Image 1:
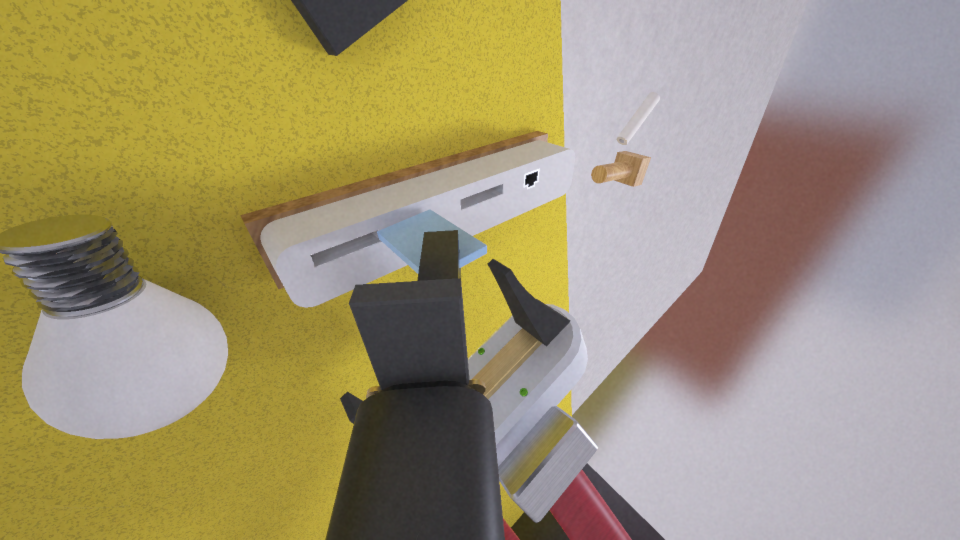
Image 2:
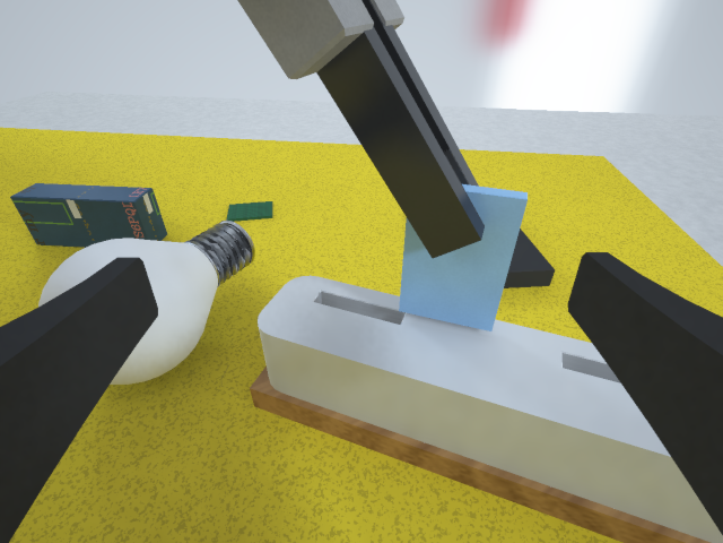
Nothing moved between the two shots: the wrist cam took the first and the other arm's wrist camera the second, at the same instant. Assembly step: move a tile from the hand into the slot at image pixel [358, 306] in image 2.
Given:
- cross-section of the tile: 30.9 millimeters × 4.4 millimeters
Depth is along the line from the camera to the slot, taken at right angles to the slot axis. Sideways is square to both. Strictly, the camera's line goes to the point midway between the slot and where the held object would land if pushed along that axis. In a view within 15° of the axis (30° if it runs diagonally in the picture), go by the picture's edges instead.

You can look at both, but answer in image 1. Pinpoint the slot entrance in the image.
[348, 248]
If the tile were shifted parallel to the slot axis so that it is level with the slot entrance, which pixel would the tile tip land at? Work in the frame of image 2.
[443, 322]
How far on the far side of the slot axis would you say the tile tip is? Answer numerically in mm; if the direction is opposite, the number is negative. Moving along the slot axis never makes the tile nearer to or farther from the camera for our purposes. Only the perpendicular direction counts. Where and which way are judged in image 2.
-4
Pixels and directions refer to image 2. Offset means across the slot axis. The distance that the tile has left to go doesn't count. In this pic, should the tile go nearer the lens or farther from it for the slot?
Farther
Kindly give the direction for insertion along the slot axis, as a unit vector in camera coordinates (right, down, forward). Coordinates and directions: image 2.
[-0.01, 0.82, 0.58]
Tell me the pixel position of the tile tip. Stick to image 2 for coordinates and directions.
[444, 317]
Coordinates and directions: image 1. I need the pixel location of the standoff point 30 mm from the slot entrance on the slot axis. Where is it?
[375, 277]
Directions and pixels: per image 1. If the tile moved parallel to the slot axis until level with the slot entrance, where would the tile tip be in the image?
[402, 221]
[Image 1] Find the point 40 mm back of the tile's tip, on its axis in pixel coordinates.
[450, 257]
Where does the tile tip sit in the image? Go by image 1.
[405, 223]
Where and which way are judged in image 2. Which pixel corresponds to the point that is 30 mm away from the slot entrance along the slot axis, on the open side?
[358, 234]
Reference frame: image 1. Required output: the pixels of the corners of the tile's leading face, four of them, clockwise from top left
[376, 231], [429, 209], [431, 216], [378, 238]
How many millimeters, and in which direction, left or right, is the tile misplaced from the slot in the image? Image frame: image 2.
30 mm, right
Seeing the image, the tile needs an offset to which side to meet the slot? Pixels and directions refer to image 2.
The left
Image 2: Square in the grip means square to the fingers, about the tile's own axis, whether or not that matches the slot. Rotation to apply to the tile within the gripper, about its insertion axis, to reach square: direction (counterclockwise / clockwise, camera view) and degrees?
clockwise, 2°
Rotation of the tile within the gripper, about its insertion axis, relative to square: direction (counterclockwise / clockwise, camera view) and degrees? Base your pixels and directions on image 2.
counterclockwise, 2°
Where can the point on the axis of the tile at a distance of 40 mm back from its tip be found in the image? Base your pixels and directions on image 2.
[463, 210]
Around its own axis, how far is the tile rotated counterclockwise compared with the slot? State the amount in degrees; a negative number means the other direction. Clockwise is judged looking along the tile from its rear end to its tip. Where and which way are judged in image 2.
3
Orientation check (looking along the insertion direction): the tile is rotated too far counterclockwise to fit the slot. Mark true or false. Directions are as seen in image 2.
True
